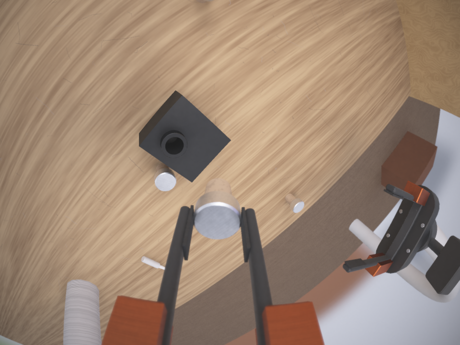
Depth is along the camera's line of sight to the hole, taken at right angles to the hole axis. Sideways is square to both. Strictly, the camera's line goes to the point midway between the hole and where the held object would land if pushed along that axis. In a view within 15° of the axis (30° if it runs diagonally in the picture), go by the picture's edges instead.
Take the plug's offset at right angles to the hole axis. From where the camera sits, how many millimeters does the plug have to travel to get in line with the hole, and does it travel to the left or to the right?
14 mm, to the left
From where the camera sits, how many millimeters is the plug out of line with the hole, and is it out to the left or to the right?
14 mm, to the right
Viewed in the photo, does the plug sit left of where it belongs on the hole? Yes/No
No
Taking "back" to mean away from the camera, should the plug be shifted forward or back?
forward
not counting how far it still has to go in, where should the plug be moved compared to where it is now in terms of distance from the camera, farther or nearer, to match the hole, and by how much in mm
nearer, 5 mm
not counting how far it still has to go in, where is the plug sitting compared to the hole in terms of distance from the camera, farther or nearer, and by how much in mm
farther, 5 mm
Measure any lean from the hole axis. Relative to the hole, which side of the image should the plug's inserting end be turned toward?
Left
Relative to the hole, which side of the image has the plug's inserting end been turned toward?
Right
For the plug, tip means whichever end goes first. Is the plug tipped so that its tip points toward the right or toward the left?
Its tip points toward the right.
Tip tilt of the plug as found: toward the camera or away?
As found, the tip is tilted 12° away from the camera.
